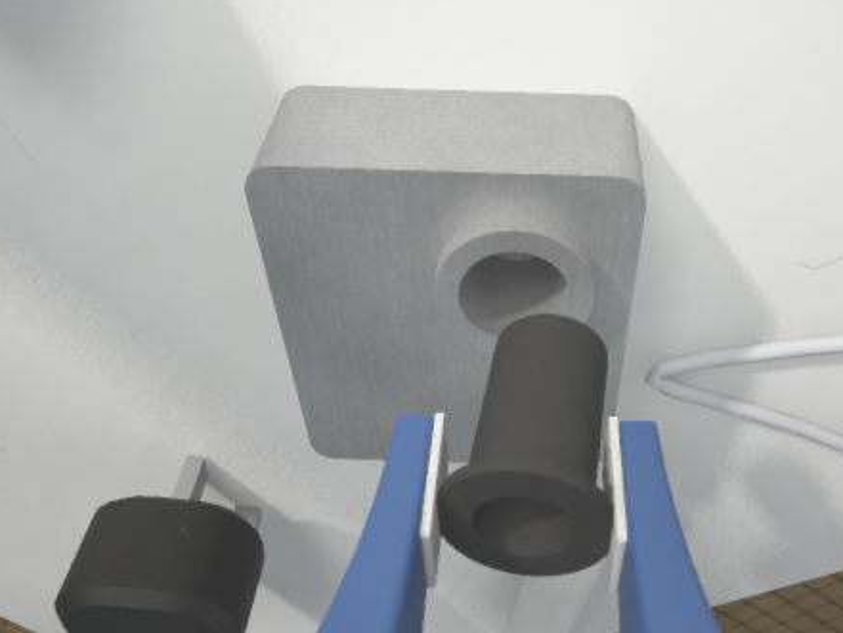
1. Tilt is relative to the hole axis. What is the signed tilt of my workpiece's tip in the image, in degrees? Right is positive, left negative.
7°
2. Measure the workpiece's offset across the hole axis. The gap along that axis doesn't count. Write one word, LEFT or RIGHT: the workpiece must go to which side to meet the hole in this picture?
LEFT
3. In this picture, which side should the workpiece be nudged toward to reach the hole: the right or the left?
It should be nudged toward the left.
